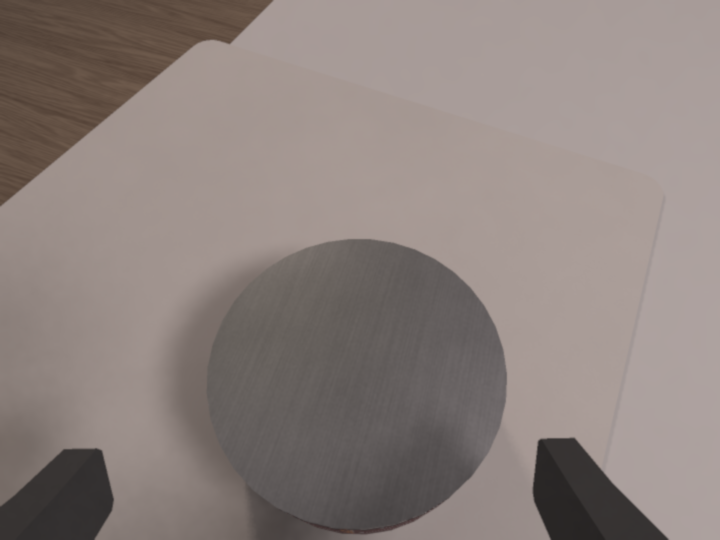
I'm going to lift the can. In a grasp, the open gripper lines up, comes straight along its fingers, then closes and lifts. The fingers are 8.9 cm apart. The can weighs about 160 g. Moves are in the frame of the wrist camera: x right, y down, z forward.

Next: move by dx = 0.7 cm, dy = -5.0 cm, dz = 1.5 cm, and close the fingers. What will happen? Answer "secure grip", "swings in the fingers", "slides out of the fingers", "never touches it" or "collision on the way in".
never touches it
